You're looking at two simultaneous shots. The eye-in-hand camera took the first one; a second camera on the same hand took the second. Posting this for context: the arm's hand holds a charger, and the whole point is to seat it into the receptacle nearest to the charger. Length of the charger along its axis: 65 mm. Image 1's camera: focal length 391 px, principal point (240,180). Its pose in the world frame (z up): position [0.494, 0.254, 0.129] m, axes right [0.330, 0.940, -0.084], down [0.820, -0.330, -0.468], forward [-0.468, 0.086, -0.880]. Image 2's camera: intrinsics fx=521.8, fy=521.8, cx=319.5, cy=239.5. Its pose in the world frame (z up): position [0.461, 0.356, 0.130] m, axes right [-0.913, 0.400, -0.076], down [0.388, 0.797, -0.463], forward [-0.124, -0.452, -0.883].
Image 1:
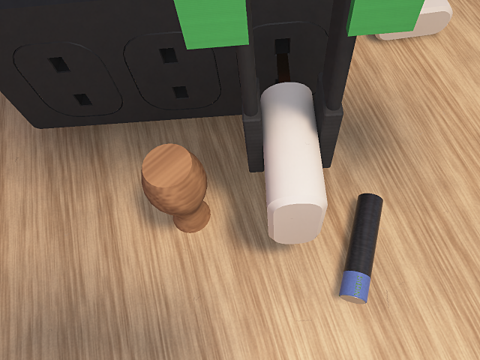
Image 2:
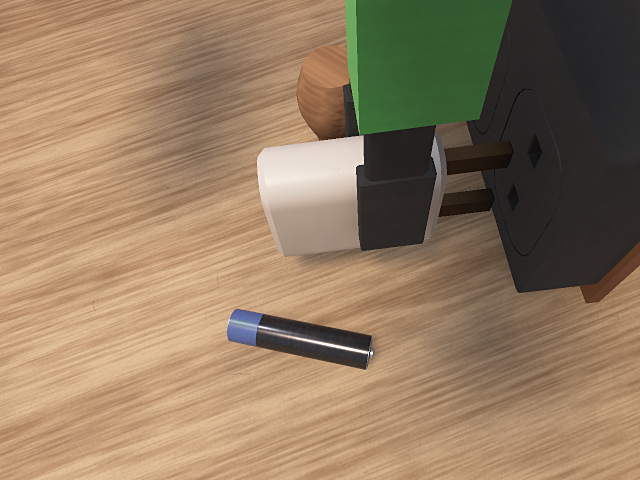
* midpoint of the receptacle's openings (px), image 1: (282,67)
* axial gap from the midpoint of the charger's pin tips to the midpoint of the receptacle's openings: 6.0 mm
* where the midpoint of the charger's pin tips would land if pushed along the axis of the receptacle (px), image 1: (280,67)
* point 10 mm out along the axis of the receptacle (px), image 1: (283,85)
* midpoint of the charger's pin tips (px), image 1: (281,78)
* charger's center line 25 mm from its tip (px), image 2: (410,189)
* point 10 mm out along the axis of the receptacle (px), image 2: (486,181)
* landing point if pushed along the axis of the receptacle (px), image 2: (521,175)
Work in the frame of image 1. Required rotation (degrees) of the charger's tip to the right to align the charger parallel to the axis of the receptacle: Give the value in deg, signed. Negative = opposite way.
0
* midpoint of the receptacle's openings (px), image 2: (522,177)
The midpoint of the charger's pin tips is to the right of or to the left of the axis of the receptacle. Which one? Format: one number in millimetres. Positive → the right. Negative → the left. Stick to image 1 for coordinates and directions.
-0.6
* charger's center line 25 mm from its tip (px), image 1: (286,128)
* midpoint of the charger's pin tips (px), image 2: (500,178)
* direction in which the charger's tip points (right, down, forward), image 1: [-0.02, -0.88, 0.47]
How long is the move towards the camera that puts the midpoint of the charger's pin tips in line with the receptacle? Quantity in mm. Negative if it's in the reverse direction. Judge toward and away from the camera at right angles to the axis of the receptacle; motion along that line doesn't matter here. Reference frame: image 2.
0.4
